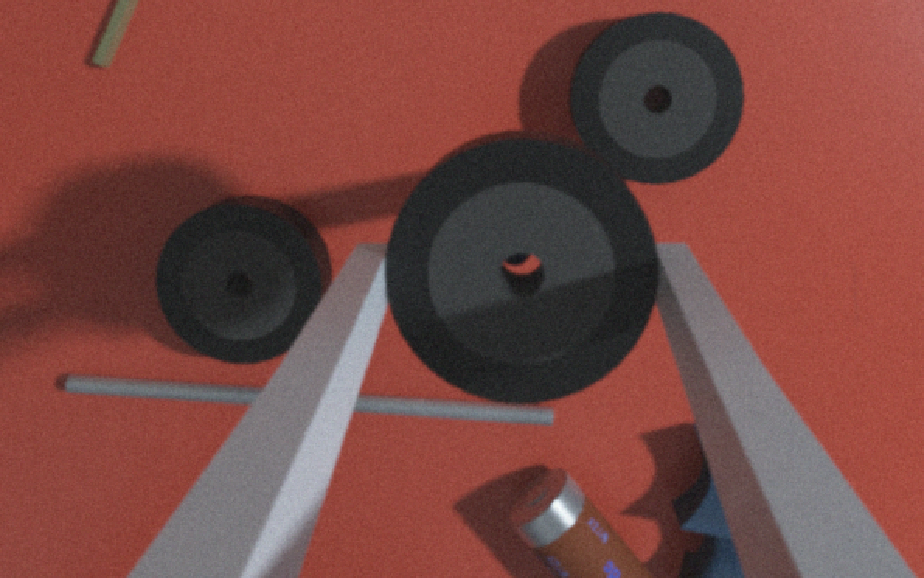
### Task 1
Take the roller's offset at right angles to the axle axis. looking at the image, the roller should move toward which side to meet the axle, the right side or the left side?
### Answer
the left side
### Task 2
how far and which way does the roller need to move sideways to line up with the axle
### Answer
1 mm left
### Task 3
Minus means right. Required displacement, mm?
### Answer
1 mm
